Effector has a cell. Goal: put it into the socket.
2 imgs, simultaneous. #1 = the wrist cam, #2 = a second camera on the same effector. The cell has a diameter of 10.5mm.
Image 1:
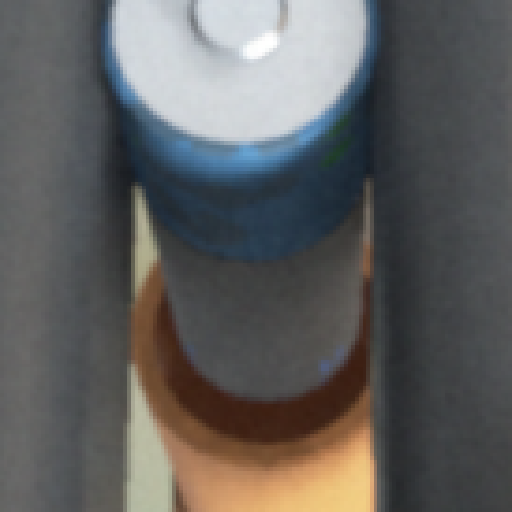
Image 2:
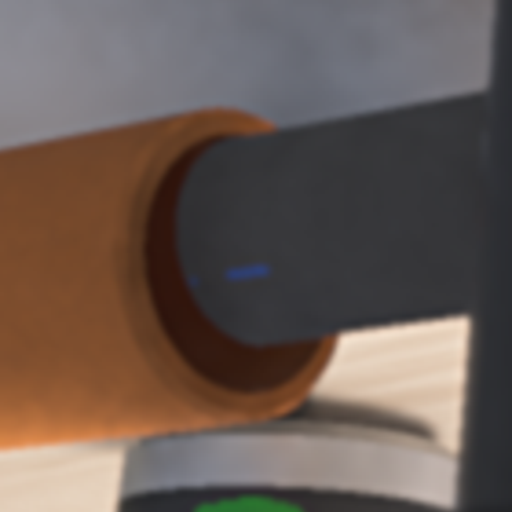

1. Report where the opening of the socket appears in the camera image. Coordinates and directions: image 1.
(268, 331)
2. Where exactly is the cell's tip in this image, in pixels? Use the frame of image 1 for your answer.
(268, 312)
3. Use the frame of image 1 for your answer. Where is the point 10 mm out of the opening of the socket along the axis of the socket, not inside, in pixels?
(263, 286)
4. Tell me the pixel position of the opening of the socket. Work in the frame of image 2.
(245, 263)
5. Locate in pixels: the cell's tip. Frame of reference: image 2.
(250, 241)
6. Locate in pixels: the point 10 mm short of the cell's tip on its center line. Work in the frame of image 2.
(410, 215)
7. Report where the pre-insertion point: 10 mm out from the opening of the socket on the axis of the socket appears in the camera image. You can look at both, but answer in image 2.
(405, 237)
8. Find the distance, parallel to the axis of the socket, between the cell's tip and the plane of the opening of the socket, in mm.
0.2 mm
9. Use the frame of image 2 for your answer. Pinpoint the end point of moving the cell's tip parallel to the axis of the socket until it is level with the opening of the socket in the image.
(248, 241)
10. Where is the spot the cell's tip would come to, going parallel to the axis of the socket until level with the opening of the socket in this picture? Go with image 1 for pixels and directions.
(268, 312)
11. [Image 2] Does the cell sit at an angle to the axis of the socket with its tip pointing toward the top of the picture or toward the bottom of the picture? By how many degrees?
0°
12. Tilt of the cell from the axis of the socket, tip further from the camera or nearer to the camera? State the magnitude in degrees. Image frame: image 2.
0°
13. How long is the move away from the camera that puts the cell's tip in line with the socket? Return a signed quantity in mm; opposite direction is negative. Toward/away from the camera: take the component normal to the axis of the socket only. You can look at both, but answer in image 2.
-0.4
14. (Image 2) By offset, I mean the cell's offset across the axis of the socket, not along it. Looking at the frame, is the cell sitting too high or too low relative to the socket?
Too high
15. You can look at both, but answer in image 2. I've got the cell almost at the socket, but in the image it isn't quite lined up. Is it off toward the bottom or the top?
top
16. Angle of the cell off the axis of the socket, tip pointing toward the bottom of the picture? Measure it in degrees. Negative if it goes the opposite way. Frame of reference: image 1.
0
